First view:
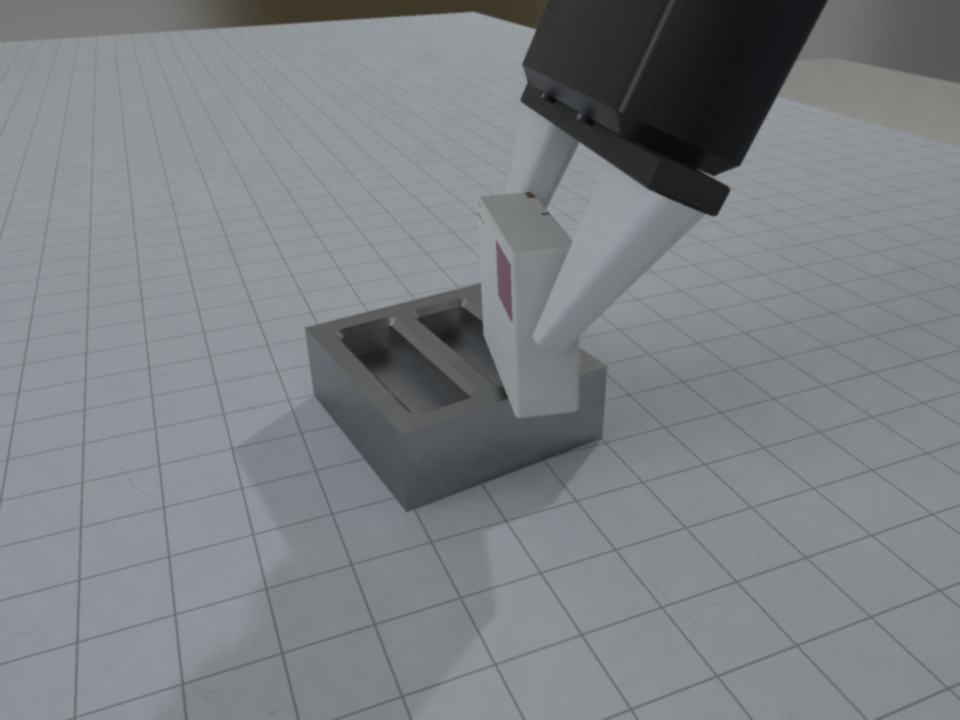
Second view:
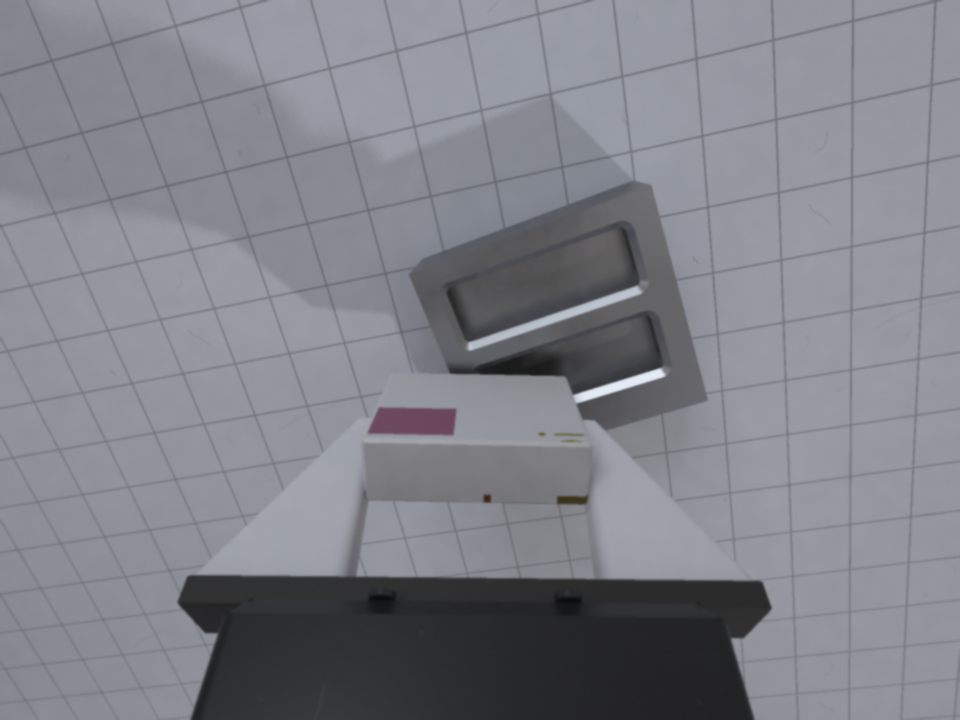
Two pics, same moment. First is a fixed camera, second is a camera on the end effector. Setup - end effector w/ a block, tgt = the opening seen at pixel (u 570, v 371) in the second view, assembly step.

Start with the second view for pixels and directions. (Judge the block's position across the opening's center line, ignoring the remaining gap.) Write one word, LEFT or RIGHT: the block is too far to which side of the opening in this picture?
LEFT
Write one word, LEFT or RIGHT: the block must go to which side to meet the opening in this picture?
RIGHT
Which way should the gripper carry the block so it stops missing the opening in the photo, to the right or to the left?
It should carry it to the right.
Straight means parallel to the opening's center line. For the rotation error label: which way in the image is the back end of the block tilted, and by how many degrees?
Right, 3°
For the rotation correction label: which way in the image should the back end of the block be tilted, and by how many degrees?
Left, 3°
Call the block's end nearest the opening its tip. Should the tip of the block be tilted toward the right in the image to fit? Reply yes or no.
yes
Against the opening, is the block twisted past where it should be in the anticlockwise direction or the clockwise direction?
clockwise
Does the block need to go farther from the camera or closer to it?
Closer to the camera, by 7 mm.
